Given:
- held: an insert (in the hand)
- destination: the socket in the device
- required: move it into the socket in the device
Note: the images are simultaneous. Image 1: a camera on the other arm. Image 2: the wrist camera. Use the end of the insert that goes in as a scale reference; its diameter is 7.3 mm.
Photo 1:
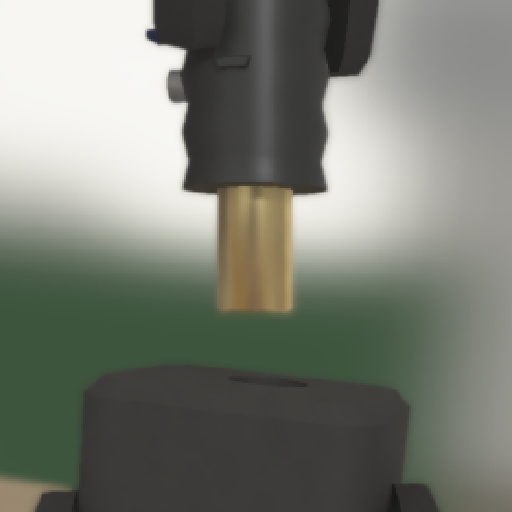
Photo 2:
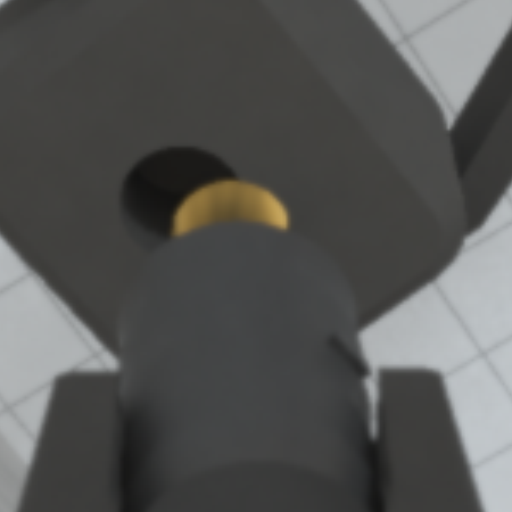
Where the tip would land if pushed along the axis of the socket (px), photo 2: [231, 186]
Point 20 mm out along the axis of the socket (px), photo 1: [284, 175]
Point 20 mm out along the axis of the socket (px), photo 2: [176, 345]
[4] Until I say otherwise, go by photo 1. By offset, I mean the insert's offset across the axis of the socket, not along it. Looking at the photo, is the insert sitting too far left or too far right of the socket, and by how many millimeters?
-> Too far left, 2 mm
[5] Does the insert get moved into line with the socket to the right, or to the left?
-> right
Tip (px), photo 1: [255, 312]
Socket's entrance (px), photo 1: [268, 381]
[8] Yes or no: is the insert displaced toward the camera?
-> Yes
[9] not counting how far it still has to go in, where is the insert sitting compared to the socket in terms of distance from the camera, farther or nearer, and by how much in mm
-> nearer, 3 mm
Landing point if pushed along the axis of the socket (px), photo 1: [249, 382]
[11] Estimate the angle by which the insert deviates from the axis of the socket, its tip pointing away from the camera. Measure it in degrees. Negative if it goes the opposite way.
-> -3
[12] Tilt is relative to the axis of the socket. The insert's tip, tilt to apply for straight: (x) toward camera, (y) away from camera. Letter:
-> y
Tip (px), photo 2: [231, 230]
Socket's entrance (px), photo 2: [182, 205]
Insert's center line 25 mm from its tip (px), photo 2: [248, 458]
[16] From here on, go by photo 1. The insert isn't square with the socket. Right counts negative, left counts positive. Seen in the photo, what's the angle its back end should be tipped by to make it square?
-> -4°
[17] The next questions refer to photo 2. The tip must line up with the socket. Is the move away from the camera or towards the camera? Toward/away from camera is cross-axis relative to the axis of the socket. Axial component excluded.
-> Away
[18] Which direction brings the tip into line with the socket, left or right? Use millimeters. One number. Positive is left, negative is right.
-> 3
